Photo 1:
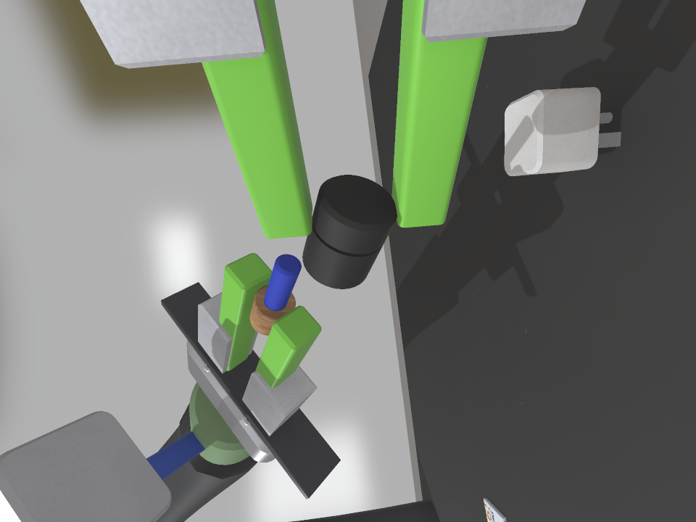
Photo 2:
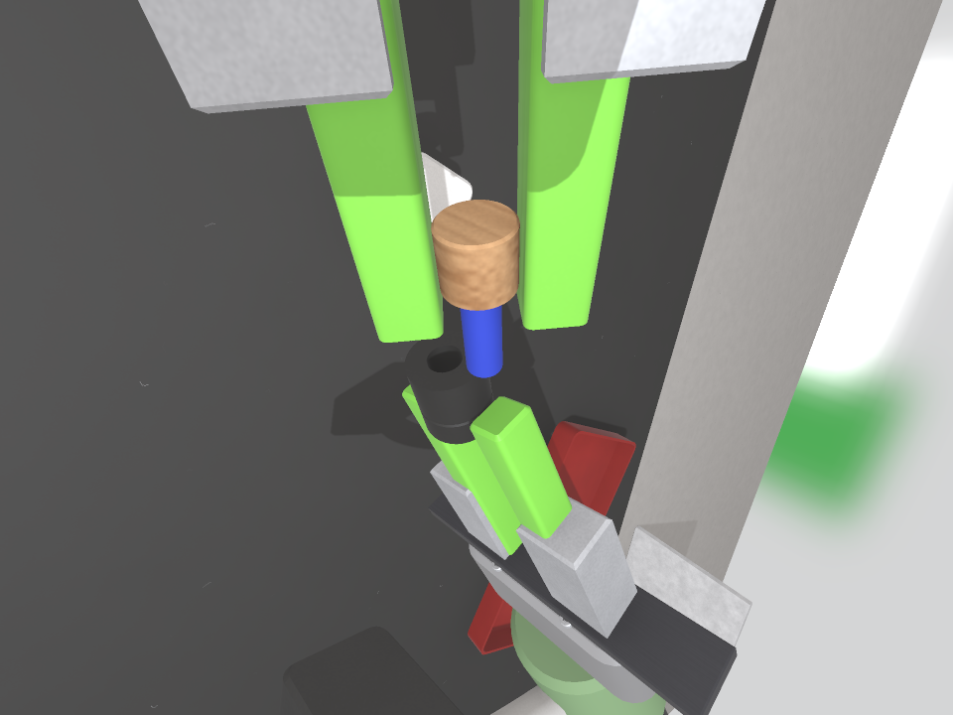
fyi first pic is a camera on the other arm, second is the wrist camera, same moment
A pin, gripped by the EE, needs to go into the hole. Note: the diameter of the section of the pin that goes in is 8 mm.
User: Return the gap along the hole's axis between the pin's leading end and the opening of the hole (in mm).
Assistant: 5.1 mm

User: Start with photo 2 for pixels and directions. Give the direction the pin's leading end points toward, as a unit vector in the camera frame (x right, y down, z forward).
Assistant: [0.06, 0.66, 0.75]

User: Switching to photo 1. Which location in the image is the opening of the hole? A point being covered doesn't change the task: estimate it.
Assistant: [336, 260]

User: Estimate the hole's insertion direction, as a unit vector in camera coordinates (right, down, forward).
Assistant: [0.27, -0.63, -0.73]

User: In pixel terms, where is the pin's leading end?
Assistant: [289, 263]

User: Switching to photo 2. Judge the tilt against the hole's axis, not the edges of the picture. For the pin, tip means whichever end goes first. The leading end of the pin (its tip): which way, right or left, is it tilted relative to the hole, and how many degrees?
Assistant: Left, 4°

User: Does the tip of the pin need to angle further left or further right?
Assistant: Further right

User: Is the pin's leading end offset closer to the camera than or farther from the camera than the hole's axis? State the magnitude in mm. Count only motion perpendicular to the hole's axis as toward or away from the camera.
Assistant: Closer, 10.1 mm

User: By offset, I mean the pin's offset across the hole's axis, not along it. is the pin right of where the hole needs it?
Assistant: yes

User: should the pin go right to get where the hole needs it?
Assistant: no

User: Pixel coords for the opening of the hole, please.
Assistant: [444, 358]

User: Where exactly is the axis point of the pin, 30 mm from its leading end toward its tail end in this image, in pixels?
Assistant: [477, 252]

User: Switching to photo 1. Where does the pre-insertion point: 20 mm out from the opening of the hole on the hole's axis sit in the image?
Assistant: [322, 298]

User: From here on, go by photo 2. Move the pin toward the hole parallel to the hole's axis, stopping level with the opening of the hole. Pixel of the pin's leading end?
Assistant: [487, 380]

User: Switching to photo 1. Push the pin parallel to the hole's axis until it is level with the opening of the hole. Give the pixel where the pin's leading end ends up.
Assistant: [291, 252]

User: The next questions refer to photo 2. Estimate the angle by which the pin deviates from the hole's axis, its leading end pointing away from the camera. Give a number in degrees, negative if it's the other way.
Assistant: +2

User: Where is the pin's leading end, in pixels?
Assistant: [484, 366]
